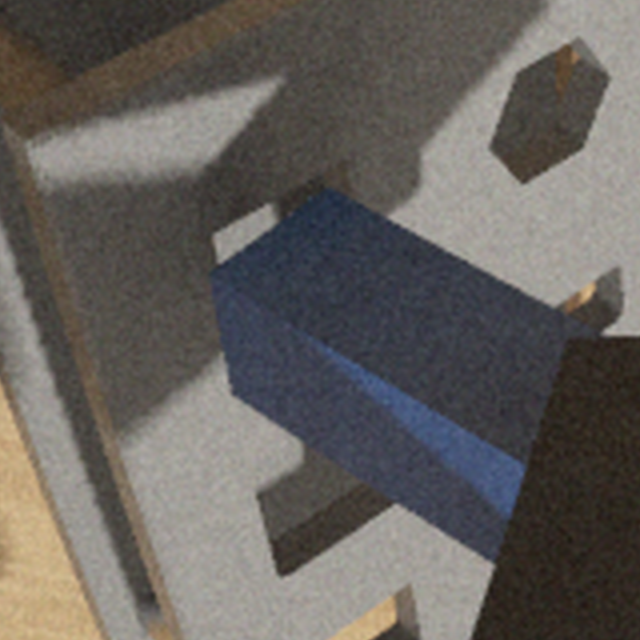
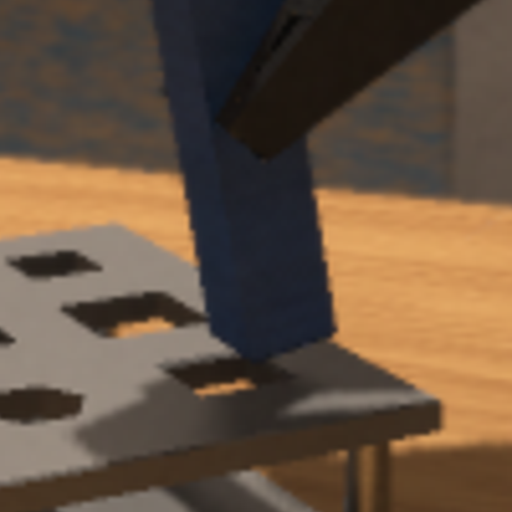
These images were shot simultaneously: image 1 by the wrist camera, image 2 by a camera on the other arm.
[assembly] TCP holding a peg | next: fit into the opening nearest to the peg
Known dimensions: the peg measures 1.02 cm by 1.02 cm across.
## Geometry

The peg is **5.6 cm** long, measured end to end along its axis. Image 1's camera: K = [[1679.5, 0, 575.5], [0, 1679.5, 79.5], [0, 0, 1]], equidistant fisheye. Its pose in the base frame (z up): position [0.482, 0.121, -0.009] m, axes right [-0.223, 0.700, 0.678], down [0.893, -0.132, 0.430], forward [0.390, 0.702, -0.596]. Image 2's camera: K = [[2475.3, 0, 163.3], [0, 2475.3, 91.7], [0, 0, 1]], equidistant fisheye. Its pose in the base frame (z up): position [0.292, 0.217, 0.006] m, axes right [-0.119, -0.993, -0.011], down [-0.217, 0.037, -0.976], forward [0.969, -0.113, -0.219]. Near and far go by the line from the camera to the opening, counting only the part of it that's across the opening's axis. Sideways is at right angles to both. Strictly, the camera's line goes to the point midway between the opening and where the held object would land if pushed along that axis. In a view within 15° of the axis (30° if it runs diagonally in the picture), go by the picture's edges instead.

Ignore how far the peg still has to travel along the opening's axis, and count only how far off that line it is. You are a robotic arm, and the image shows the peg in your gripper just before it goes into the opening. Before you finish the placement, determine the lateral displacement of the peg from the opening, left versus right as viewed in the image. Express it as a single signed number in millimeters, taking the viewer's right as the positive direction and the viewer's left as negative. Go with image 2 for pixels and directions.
+5.1 mm
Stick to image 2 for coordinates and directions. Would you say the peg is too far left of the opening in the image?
No
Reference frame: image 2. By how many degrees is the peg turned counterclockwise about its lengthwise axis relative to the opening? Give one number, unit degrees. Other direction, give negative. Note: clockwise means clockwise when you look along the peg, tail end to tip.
-3
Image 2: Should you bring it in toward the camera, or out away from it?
Out away from it
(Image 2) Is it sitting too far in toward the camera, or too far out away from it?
Too far in toward the camera
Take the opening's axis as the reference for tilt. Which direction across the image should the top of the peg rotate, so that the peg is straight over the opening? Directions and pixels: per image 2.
Right
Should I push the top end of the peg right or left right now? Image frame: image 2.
Right
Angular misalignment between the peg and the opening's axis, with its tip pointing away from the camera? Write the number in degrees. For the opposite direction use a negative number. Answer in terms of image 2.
4
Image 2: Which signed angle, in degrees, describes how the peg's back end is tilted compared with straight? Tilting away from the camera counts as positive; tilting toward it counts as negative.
-4°
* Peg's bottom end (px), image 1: (273, 287)
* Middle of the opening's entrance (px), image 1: (296, 261)
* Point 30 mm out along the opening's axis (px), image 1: (613, 528)
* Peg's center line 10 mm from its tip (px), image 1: (392, 359)
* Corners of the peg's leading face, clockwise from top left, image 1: (210, 271), (317, 194), (329, 302), (230, 379)
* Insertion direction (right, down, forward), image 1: [-0.68, -0.43, 0.60]
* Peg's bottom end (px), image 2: (273, 338)
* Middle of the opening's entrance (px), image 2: (226, 371)
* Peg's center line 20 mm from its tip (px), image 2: (243, 161)
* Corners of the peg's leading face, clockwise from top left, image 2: (217, 338), (292, 313), (331, 337), (254, 363)
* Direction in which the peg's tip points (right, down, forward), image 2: [0.17, 0.94, 0.28]
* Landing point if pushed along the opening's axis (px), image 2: (273, 373)
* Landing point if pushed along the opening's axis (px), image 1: (237, 255)
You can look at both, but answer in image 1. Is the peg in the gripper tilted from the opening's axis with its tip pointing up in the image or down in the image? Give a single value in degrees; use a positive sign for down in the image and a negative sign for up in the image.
9
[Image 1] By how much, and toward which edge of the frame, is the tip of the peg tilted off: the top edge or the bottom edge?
9° toward the bottom edge
